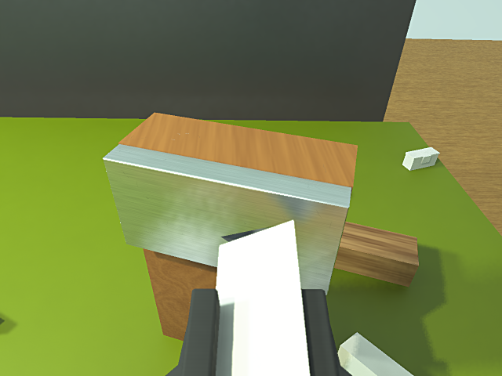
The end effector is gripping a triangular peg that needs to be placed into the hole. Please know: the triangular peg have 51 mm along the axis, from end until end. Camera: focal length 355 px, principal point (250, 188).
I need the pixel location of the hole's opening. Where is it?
(262, 246)
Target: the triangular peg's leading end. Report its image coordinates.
(266, 245)
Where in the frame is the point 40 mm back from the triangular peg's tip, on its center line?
(270, 359)
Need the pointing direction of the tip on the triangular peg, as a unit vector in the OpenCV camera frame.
[0.00, -0.71, 0.70]
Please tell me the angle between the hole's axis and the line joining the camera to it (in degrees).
48 degrees
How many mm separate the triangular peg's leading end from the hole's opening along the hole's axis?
18.2 mm
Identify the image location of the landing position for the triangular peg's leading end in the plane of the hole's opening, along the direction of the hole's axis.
(277, 214)
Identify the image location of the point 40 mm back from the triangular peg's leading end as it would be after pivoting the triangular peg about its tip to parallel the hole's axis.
(230, 344)
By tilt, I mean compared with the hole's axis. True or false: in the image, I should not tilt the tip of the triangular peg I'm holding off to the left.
True
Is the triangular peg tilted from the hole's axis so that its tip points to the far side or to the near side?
Near side
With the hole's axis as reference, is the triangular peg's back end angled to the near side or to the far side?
Far side
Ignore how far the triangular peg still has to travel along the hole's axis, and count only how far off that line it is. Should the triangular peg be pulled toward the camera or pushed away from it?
pushed
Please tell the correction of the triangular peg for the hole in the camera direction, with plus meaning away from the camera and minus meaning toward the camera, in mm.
+21.4 mm
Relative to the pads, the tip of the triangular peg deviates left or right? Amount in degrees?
0 degrees
